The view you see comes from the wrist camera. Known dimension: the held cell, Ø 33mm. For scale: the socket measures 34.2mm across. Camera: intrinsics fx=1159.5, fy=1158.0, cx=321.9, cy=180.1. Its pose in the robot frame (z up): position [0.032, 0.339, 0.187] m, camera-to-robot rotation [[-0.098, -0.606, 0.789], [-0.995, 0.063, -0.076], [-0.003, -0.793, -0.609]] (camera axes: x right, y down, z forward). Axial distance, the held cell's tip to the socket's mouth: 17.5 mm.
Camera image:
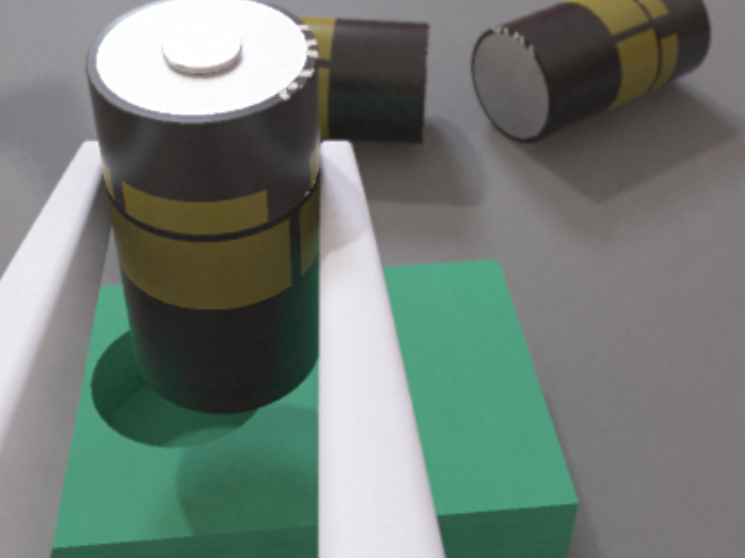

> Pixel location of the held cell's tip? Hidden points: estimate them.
(228, 340)
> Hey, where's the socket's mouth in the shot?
(181, 376)
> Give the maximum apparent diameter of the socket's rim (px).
181 px
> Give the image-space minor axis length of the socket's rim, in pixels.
132 px
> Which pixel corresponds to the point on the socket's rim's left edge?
(90, 386)
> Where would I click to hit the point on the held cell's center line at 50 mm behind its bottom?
(208, 113)
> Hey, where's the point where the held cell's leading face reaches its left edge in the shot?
(134, 351)
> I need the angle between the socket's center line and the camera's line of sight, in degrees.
43°
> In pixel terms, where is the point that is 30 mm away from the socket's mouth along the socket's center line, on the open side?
(168, 258)
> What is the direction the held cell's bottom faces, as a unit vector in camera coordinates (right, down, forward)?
[0.01, 0.76, 0.65]
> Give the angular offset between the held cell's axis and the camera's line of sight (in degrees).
42°
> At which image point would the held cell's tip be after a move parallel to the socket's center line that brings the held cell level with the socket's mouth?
(233, 407)
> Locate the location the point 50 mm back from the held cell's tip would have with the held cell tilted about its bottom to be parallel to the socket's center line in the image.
(210, 104)
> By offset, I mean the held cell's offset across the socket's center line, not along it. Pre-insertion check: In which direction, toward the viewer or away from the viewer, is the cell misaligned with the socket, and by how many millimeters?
Toward the viewer, 9 mm
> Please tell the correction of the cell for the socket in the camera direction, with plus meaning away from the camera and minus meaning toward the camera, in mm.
+9 mm
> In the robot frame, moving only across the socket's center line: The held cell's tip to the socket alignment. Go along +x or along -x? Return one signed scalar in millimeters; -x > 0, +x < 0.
-9
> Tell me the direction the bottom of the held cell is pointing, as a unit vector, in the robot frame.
[0.05, -0.01, -1.00]
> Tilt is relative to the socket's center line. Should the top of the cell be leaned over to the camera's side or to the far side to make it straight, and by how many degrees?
To the far side, 3 degrees.
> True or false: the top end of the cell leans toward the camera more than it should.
True
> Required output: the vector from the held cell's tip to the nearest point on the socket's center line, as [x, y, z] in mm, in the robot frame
[8.7, 9.6, 0.0]
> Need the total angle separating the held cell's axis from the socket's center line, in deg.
3°
